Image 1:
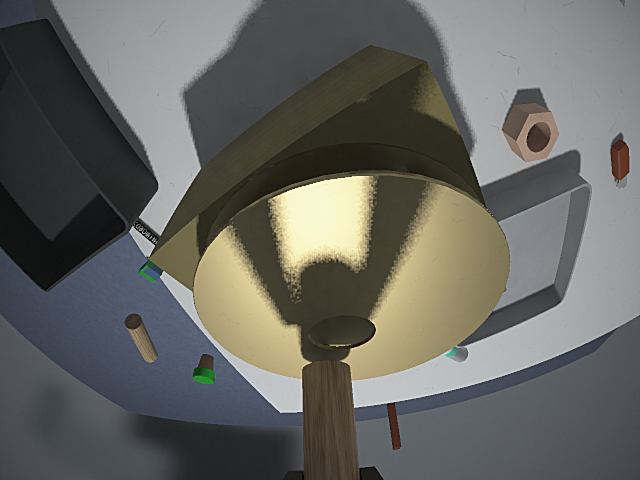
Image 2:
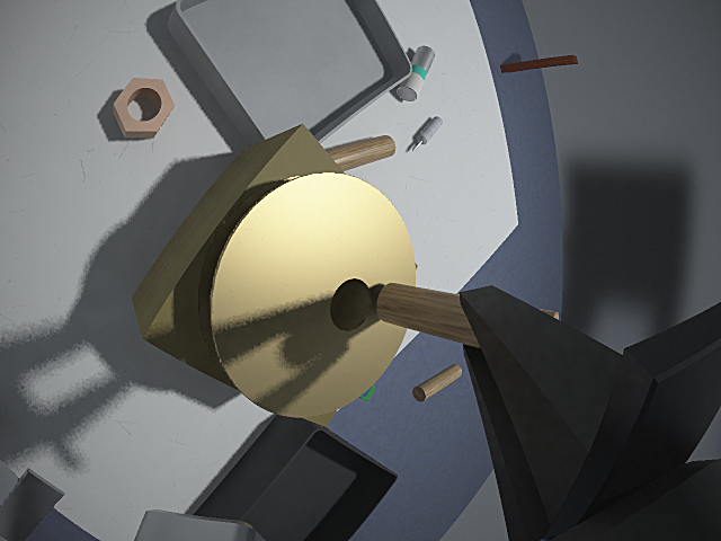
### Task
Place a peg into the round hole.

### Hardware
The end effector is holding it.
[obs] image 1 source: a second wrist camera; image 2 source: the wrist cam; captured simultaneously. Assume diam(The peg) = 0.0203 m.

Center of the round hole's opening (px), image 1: (342, 334)
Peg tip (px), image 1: (326, 369)
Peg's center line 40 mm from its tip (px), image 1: (331, 463)
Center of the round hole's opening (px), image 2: (351, 305)
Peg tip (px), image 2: (390, 302)
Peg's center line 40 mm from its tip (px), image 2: (460, 318)
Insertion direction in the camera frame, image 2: [-0.67, -0.14, 0.73]
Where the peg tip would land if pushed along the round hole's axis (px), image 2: (381, 300)
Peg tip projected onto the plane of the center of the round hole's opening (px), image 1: (325, 357)

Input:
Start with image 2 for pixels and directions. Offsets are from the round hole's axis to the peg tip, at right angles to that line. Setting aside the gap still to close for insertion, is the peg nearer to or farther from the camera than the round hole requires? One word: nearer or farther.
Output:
farther

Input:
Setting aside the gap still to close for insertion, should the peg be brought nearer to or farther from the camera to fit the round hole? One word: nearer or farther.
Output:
nearer

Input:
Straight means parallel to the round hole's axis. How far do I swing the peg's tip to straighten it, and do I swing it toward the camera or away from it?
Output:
1.9°, away from the camera

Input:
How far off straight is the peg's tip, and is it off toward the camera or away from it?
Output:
1.9°, toward the camera

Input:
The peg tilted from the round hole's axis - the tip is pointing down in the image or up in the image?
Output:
Down

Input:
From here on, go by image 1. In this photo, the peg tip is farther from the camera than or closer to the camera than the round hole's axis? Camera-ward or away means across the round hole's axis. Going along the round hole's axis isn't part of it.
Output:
Farther

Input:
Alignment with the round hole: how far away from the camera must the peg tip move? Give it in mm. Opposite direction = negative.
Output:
-19.1
